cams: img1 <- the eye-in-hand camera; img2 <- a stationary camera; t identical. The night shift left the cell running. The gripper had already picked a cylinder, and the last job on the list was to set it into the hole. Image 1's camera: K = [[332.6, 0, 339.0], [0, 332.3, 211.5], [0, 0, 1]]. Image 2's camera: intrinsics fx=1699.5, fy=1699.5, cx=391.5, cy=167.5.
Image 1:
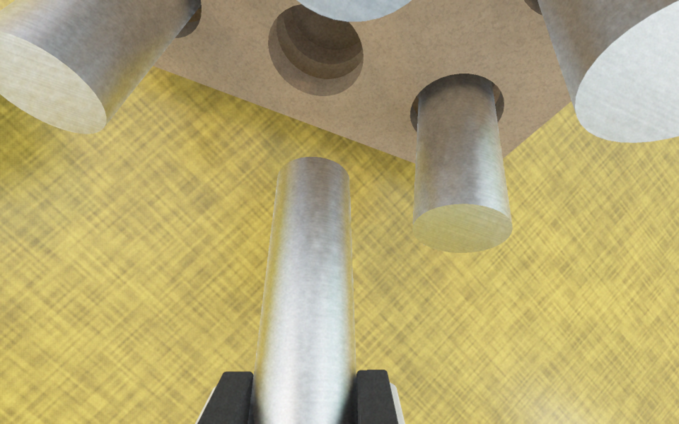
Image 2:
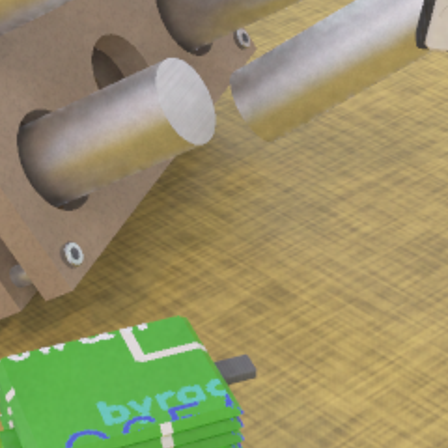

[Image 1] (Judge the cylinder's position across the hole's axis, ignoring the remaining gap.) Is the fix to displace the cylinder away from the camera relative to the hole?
No
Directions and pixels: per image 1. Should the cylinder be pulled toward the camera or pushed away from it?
pulled
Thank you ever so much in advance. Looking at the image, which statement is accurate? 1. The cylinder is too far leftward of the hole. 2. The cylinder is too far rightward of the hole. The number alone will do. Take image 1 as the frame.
2
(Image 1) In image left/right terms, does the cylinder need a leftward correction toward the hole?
Yes
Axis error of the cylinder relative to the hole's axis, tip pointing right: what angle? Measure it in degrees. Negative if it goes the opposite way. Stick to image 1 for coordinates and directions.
-9
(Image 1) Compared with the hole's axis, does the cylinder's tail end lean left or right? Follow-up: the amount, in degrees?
9° right
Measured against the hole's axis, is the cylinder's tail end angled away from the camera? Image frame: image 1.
no
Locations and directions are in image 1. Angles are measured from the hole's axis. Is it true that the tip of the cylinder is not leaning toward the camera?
Yes
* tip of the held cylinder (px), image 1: (313, 181)
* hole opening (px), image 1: (315, 55)
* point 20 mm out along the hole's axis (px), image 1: (296, 110)
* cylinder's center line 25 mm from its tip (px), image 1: (310, 268)
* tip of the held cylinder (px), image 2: (254, 106)
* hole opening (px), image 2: (125, 80)
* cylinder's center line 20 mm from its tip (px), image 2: (322, 66)
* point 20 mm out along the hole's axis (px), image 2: (192, 49)
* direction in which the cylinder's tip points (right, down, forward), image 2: [-0.83, 0.45, 0.33]
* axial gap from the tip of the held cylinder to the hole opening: 2.01 cm
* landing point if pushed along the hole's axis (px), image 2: (188, 135)
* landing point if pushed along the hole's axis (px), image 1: (327, 129)
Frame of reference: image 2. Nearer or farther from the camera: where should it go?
nearer
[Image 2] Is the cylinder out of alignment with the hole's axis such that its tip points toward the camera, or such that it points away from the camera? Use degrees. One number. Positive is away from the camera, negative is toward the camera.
-8
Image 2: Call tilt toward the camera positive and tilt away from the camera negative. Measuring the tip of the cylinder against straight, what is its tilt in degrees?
+8°
